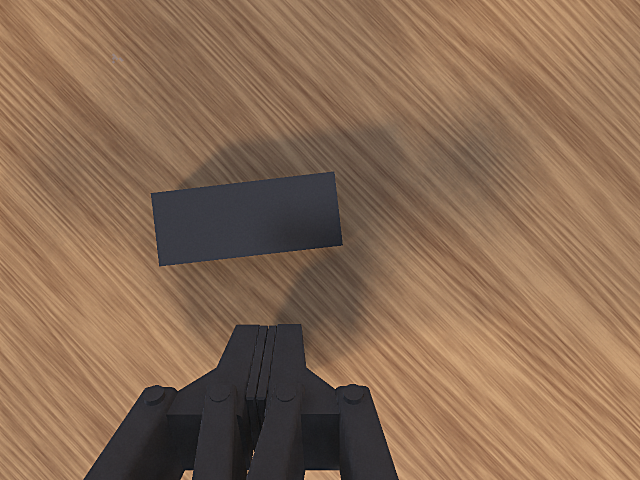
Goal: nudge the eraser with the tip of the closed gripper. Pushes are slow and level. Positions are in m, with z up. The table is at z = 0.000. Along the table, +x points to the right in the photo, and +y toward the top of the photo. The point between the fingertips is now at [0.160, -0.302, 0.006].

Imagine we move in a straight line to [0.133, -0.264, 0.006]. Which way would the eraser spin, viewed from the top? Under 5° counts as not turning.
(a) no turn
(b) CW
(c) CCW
b

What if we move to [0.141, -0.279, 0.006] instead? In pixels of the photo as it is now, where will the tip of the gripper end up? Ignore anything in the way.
[210, 273]

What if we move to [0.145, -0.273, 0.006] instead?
[223, 256]

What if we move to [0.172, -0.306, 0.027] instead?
[312, 392]
